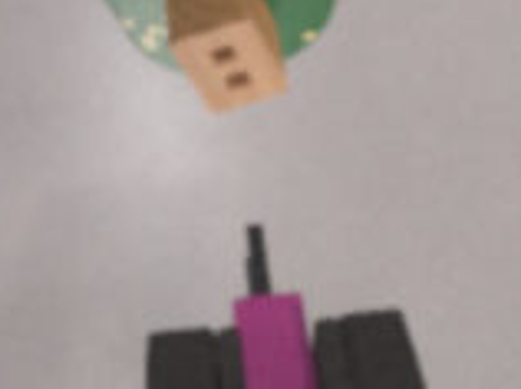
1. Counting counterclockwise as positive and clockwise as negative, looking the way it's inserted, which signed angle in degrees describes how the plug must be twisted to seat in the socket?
20°
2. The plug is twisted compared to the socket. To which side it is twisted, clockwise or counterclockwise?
Clockwise
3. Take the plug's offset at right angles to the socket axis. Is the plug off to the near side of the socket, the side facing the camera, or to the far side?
far
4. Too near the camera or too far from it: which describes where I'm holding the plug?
Too far from it.
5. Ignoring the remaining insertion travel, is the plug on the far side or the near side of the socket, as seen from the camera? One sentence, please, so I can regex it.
It is on the far side.
